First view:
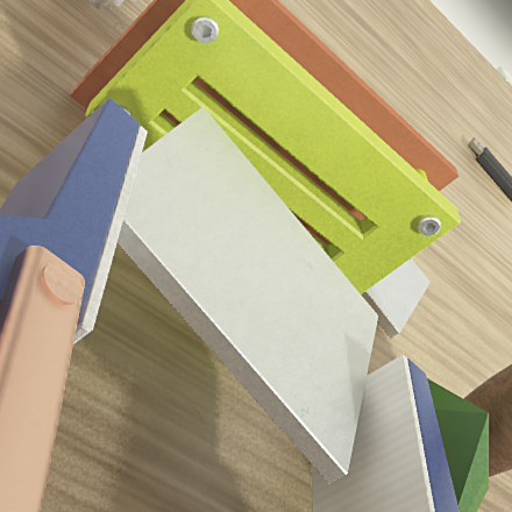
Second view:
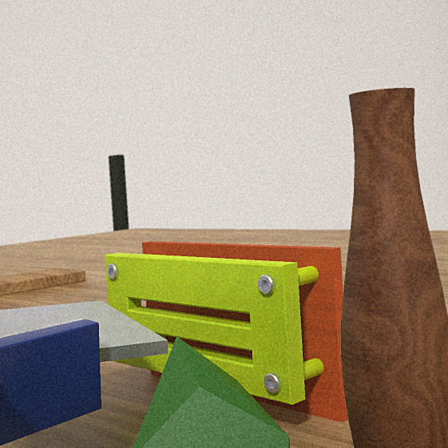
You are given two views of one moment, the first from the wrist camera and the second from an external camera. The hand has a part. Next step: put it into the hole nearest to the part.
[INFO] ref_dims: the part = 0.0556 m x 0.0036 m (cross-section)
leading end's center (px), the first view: (286, 217)
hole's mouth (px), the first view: (285, 162)
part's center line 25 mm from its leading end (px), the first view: (257, 268)
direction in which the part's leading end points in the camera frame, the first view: [0.22, -0.34, 0.92]
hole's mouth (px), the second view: (182, 311)
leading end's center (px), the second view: (131, 323)
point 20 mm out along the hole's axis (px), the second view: (134, 323)
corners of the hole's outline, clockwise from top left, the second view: (126, 298), (248, 314), (249, 327), (127, 309)
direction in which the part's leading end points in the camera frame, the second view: [0.93, -0.04, 0.38]
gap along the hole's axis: 21.3 mm
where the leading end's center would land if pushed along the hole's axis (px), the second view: (182, 311)
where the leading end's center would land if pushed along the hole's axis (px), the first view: (285, 162)
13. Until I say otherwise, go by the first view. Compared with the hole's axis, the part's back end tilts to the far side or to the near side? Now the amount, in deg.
15 deg to the near side
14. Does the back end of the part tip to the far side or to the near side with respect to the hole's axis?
near side
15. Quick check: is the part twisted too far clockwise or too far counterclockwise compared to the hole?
clockwise
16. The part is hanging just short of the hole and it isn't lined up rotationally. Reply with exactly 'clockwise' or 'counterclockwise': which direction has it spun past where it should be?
clockwise
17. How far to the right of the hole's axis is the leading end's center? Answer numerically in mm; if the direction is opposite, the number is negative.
0.0
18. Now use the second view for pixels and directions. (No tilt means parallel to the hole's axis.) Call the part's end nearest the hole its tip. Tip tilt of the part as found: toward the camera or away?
As found, the tip is tilted 18° toward the camera.
